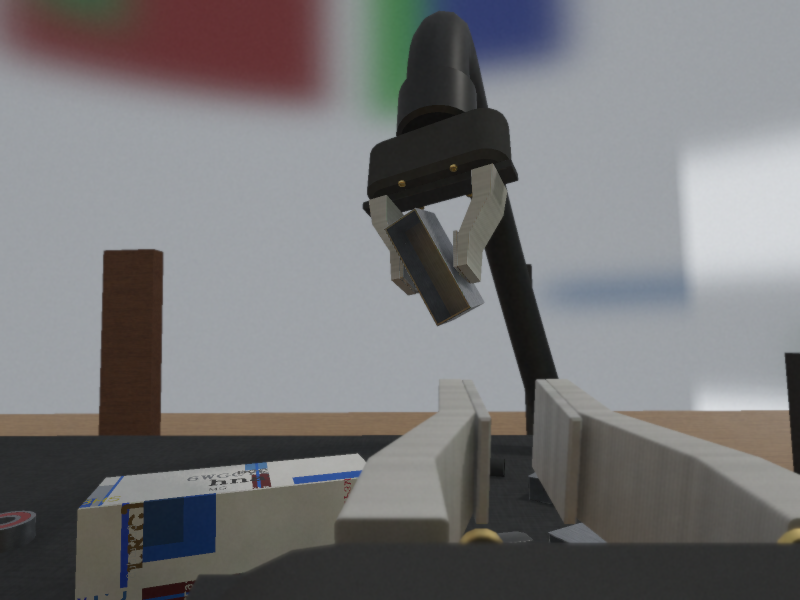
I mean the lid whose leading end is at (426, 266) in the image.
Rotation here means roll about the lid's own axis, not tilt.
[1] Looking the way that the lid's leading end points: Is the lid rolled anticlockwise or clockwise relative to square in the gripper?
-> Clockwise
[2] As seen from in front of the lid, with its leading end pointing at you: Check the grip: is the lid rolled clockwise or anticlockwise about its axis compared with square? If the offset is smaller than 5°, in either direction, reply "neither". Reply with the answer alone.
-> Anticlockwise
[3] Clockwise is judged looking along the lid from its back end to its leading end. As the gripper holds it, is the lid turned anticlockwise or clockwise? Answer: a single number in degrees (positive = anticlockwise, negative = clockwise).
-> -19
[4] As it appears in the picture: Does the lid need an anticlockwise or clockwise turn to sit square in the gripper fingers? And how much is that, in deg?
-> 19° clockwise
